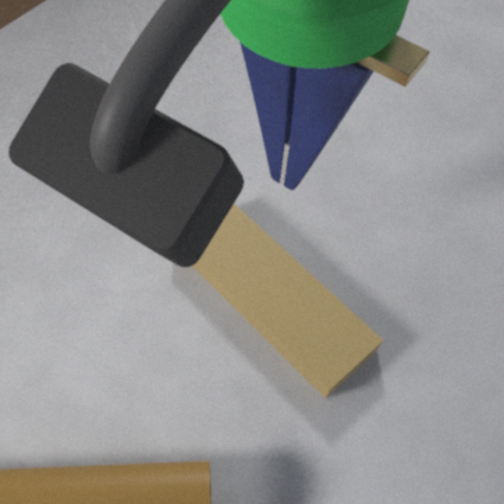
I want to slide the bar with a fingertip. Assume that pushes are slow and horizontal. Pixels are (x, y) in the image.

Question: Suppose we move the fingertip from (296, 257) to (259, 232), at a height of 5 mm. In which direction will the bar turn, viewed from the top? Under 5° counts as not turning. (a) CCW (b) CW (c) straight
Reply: c
